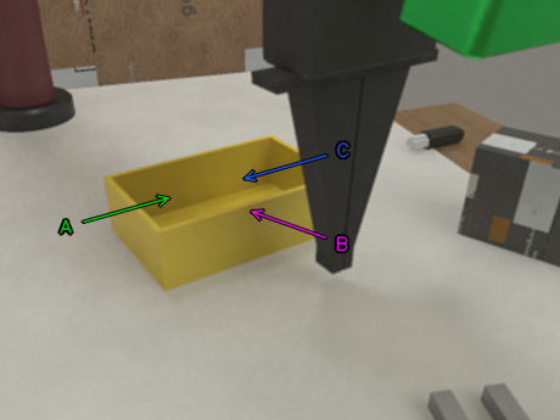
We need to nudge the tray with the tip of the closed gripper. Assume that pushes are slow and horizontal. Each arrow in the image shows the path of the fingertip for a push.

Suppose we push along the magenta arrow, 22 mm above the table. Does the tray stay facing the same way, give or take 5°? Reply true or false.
true
